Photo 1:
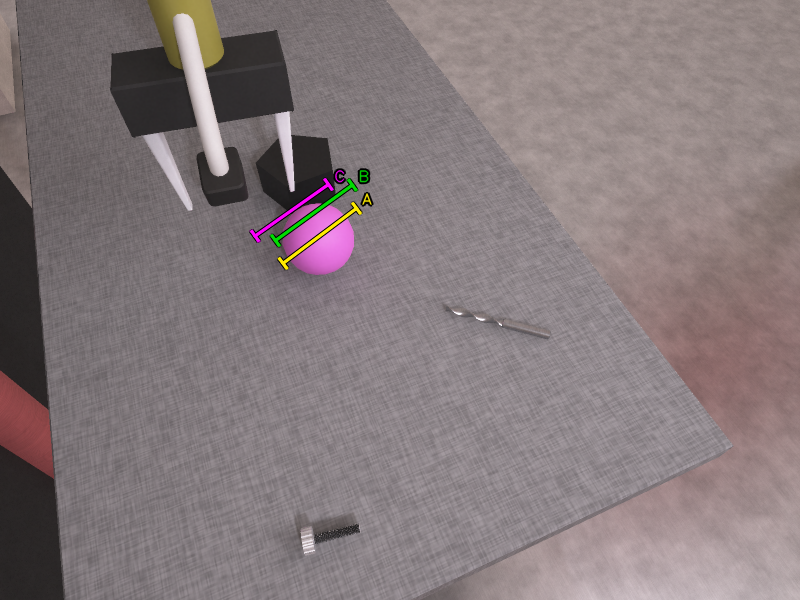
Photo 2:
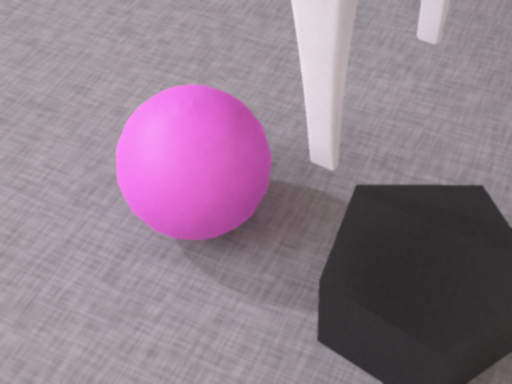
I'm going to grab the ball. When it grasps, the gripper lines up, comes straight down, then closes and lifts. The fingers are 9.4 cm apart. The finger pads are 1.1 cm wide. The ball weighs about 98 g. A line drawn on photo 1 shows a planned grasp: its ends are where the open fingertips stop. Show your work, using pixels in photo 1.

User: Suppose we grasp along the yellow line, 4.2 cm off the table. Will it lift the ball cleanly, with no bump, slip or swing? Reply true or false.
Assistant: Open fingertips: (283, 263) and (356, 208)
Way in: clear.
The fingers overlap it by 2.6 cm from their tips.
Width at the pads: 6.5 cm
Once gripped, the pads press on it about 10° from head-on.
Weight: about 98 g
Center of mass: (318, 239), 0.3 cm horizontally from the middle of where it's gripped
The pads can hold that.
Answer: true
